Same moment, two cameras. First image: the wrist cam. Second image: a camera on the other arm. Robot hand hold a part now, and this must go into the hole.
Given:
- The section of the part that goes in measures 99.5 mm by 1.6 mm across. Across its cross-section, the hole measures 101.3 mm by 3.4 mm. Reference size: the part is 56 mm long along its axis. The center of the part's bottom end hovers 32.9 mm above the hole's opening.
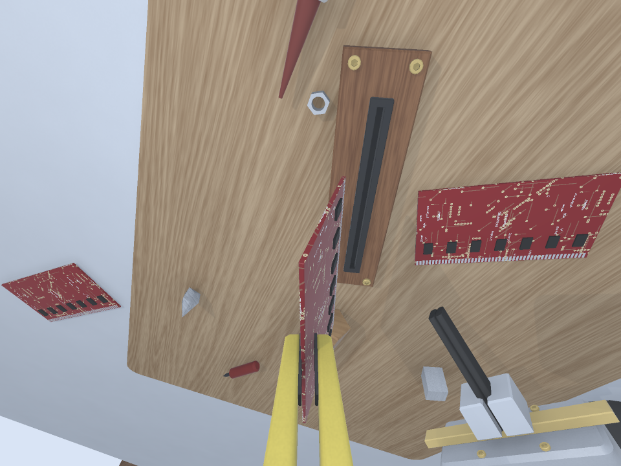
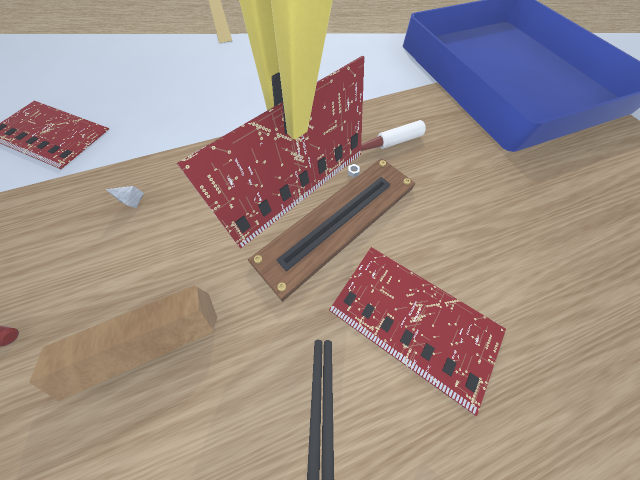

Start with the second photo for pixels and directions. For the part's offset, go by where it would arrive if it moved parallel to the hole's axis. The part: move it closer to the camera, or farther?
Farther
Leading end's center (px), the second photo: (306, 196)
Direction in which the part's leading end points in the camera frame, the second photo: [0.11, 0.55, 0.83]
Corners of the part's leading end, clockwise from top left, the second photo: (242, 244), (356, 155), (358, 156), (244, 245)
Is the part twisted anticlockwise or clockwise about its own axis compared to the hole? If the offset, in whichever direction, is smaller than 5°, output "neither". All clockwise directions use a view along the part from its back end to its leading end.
neither
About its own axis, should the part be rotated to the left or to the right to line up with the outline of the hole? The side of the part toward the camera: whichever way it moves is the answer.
Left
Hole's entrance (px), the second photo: (338, 218)
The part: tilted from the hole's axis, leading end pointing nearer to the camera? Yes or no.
Yes
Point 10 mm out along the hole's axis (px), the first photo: (364, 212)
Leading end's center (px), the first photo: (336, 265)
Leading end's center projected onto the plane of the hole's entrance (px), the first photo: (339, 228)
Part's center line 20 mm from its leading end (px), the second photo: (300, 170)
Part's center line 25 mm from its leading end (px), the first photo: (324, 301)
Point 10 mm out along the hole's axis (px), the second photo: (339, 211)
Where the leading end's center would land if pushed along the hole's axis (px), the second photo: (308, 223)
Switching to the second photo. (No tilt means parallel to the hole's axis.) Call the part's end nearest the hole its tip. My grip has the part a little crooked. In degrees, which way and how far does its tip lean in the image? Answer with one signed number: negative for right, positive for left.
-7°
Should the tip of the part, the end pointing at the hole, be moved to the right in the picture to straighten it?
No
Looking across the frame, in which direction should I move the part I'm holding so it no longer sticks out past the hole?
To the right.
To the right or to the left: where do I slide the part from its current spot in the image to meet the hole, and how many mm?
To the right, 22.0 mm
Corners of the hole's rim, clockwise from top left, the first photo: (377, 109), (384, 109), (354, 268), (349, 267)
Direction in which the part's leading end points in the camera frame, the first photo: [0.30, -0.56, 0.77]
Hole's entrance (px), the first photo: (363, 203)
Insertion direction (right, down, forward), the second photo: [-0.01, 0.44, 0.90]
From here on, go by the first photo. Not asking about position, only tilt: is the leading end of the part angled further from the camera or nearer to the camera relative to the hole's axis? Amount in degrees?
1° further
